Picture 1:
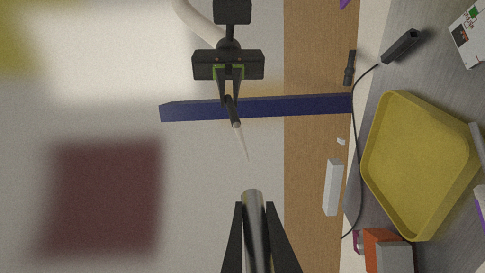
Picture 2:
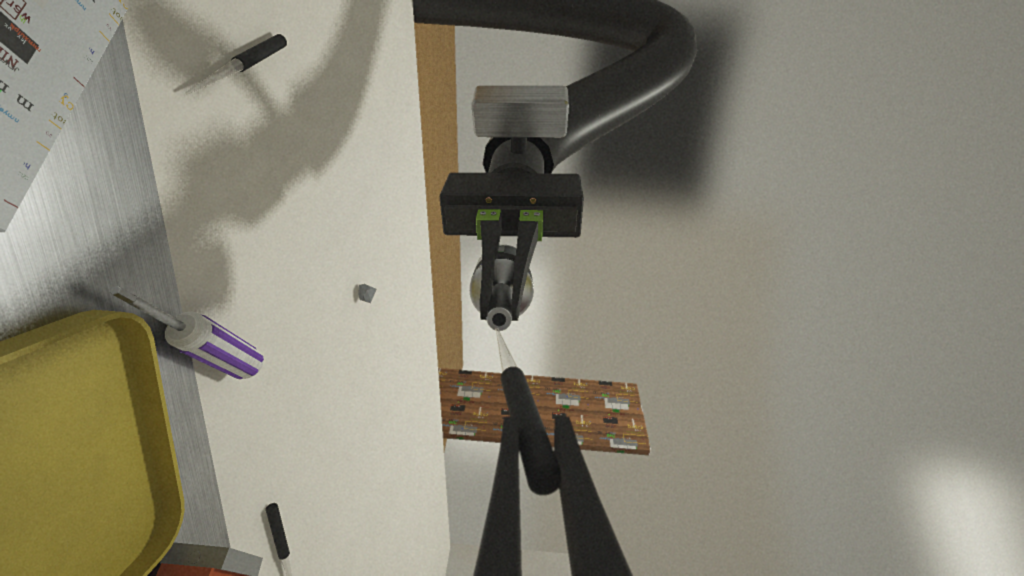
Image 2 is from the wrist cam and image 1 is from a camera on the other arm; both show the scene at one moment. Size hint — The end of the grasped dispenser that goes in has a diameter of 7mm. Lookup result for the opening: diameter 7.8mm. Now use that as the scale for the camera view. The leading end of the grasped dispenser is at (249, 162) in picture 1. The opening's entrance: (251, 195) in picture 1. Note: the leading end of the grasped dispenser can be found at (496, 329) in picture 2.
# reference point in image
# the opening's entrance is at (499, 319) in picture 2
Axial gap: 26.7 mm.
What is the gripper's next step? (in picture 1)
Tilt the grasped dispenser's back end 8° to the right, pivoting on its leading end. Shift the grasped dispenser 0.1 cm to the left and 0.4 cm away from the viewer. Then slide it straight in.
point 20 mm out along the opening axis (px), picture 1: (249, 173)
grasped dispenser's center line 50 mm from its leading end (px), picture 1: (237, 126)
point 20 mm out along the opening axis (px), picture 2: (498, 332)
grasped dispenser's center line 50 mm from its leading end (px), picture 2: (510, 372)
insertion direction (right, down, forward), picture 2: [0.00, -0.25, 0.97]
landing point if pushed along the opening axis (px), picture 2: (498, 312)
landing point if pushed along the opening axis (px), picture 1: (252, 191)

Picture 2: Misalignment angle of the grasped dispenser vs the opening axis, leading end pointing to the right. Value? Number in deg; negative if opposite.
-8

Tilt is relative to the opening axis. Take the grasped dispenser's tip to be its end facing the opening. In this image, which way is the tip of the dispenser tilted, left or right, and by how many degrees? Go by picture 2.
Left, 8 degrees
